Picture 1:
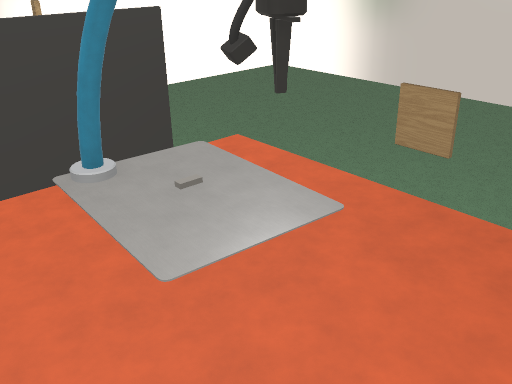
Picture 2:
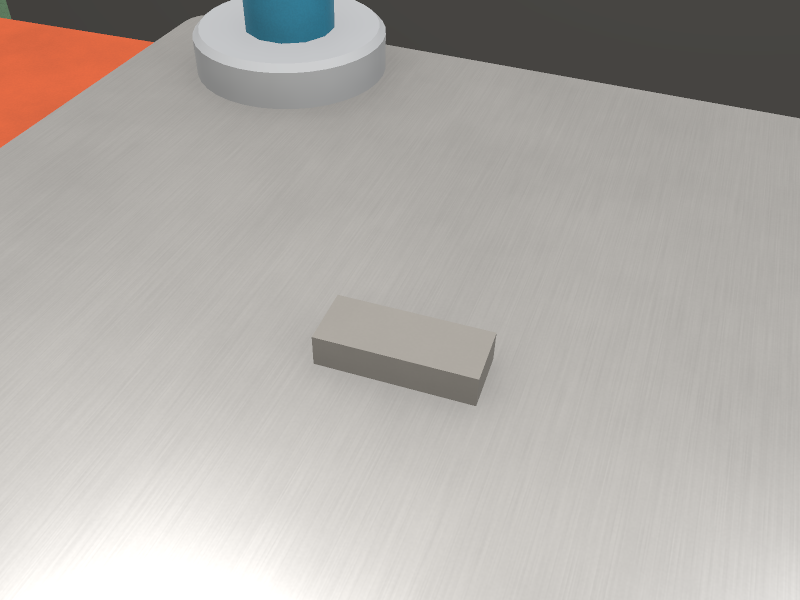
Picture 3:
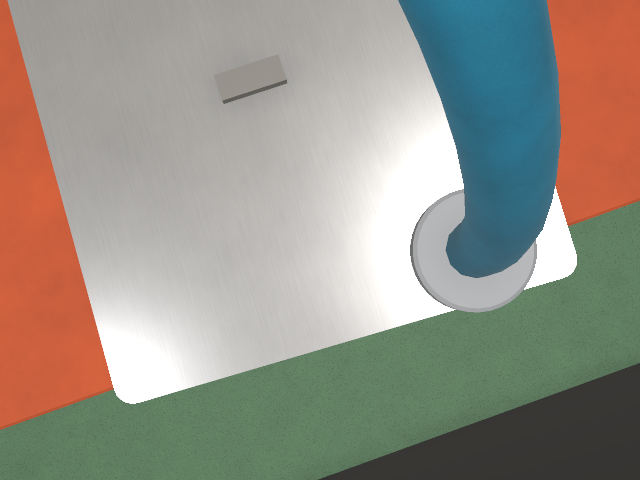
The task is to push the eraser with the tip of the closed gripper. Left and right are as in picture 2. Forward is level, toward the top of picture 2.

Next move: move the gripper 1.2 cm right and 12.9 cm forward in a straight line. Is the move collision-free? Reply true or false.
true
